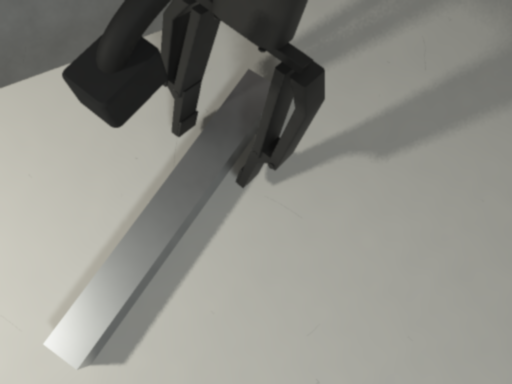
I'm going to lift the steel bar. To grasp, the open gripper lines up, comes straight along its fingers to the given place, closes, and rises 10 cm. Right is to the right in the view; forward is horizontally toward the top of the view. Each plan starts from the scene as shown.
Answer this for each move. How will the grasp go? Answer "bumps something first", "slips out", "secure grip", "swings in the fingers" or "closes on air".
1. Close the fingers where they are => swings in the fingers
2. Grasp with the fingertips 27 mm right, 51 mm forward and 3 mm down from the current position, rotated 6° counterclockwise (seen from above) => swings in the fingers
